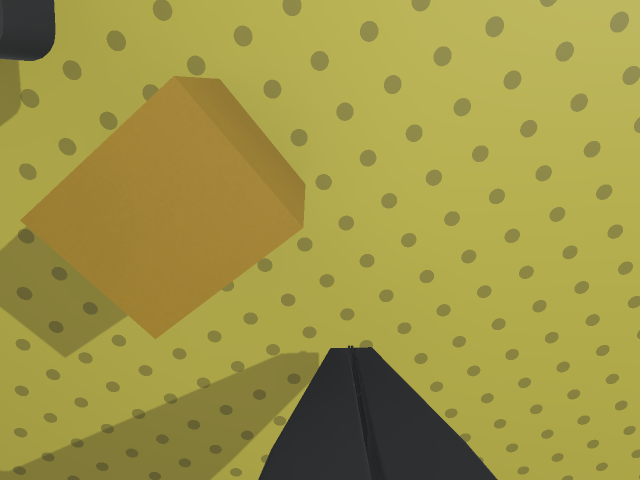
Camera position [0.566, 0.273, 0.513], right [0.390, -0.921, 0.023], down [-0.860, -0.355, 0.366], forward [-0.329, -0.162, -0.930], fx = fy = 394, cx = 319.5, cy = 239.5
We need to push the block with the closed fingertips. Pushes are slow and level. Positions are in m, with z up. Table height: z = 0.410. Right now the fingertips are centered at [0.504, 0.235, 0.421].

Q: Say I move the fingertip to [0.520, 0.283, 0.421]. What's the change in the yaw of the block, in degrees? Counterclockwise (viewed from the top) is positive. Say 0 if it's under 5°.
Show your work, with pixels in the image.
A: The push goes from [350, 357] to [204, 248].
In the image, it goes mostly left.
The center of mass is at [190, 198]. Projected to the push's height, it's at [197, 192].
The push's line passes below the center of mass.
Pushing left, below the center of mass, turns it clockwise.
Answer: -32

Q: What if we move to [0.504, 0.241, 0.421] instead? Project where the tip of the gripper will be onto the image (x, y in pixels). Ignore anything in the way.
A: [330, 350]
